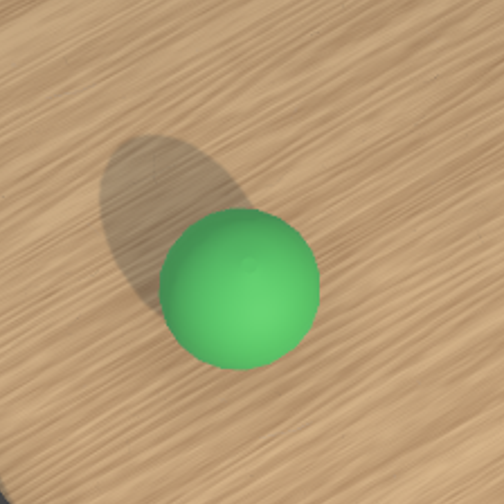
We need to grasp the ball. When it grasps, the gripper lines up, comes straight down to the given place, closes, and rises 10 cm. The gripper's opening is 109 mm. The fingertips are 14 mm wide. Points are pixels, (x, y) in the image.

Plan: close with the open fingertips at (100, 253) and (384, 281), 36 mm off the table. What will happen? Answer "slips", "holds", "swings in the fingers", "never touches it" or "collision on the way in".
holds
